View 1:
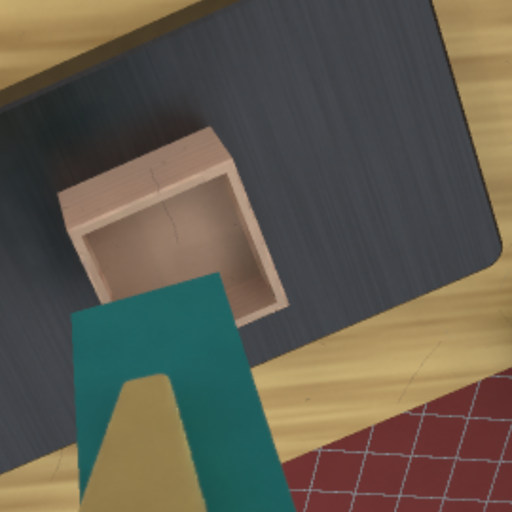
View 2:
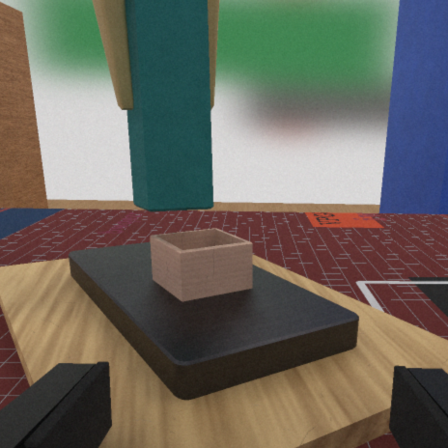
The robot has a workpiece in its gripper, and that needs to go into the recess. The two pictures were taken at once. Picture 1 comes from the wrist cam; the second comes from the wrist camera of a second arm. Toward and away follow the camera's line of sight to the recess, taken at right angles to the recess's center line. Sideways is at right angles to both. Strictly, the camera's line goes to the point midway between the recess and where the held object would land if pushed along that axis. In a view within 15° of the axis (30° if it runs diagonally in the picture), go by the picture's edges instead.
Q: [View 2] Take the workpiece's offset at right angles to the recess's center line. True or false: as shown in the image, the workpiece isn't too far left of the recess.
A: False
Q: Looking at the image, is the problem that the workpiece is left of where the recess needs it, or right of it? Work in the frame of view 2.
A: It's left of it.
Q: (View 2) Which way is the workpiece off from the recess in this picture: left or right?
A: left
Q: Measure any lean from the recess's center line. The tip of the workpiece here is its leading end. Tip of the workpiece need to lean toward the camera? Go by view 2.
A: No
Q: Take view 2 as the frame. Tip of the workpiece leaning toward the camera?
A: Yes
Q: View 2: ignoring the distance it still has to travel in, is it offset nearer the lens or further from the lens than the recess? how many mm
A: further from the lens, 3.7 mm
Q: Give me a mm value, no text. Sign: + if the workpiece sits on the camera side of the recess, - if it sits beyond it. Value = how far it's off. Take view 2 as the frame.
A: -3.7
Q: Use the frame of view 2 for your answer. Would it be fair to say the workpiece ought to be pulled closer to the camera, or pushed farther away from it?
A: pulled
